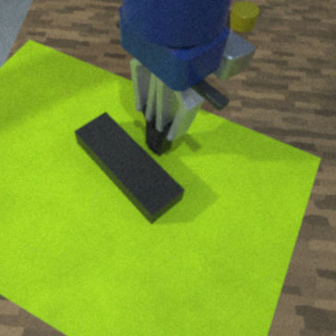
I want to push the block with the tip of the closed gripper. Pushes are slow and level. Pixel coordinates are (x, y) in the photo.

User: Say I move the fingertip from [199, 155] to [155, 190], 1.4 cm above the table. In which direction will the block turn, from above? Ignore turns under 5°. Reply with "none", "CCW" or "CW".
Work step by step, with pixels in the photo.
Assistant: In the photo, it goes mostly left.
The center of mass is at [127, 164].
The push's line passes below the center of mass.
Pushing left, below the center of mass, turns it clockwise.
Answer: CW
